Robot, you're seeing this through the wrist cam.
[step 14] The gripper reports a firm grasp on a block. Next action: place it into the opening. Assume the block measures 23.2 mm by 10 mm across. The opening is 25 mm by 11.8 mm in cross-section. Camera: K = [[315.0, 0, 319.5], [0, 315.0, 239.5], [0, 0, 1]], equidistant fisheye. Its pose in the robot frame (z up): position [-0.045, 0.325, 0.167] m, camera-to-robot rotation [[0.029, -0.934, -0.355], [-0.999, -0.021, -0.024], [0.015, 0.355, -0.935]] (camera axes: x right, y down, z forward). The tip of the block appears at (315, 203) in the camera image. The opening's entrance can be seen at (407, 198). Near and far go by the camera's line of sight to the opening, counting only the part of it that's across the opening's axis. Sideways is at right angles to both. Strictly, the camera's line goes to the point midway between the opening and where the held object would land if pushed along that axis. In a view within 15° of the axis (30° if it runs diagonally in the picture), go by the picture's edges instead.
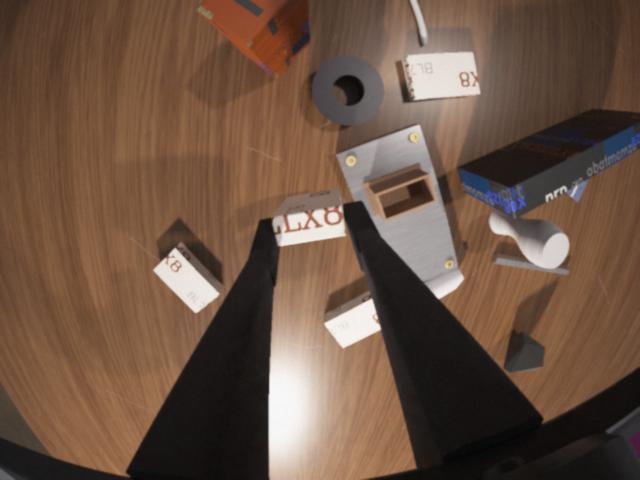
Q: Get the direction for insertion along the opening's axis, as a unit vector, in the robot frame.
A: [0.00, 0.00, -1.00]
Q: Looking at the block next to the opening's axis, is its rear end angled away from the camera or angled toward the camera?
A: toward
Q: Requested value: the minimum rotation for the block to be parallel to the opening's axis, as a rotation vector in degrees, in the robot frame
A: [4, -3, 0]
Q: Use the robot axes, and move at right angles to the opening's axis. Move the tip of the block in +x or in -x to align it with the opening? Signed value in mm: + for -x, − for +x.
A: -3.4
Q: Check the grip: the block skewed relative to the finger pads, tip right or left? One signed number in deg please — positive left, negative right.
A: -4
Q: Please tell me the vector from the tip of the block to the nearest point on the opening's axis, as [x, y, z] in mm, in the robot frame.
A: [3.4, -42.1, 0.0]
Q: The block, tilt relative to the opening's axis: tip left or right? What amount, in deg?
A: right, 1°
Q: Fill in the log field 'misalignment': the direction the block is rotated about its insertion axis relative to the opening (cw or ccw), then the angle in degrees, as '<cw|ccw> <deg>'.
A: cw 12
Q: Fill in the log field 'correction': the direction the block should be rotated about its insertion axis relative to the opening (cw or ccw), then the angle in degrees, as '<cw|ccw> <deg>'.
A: ccw 12
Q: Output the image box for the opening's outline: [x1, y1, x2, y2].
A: [378, 177, 434, 218]
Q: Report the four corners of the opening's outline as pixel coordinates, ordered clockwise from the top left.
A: (378, 195), (427, 177), (434, 200), (386, 218)
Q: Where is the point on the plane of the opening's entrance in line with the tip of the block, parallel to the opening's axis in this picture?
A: (315, 202)
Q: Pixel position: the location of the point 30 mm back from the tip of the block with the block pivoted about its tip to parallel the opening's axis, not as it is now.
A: (315, 224)
